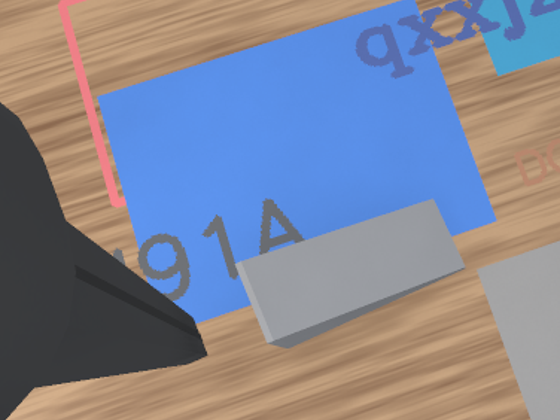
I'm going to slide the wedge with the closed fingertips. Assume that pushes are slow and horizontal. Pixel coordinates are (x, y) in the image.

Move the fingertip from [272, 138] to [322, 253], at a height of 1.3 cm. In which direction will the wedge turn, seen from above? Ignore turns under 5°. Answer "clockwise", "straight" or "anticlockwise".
straight
